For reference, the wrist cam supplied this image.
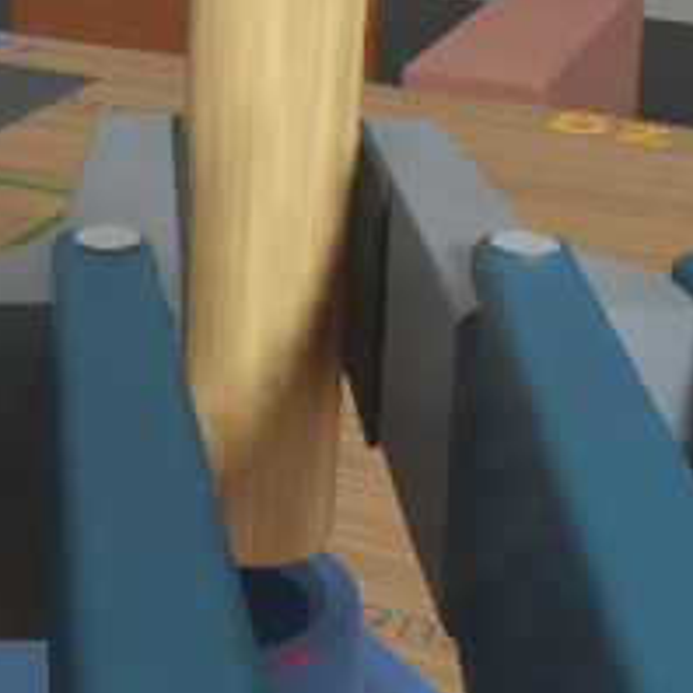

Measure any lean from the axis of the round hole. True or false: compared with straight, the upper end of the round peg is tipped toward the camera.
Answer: True
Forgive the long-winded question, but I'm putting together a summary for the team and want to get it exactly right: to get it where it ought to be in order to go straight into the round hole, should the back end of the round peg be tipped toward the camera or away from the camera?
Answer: Away
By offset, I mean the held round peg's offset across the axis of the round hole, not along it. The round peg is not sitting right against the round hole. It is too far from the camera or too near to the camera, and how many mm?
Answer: Too far from the camera, by 1.3 mm.
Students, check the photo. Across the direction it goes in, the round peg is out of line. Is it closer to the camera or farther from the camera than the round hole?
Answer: Farther
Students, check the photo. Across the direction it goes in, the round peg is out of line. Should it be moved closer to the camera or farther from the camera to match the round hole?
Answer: Closer
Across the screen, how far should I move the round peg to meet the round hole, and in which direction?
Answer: 2.3 mm to the left
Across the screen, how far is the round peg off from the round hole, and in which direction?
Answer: 2.3 mm to the right
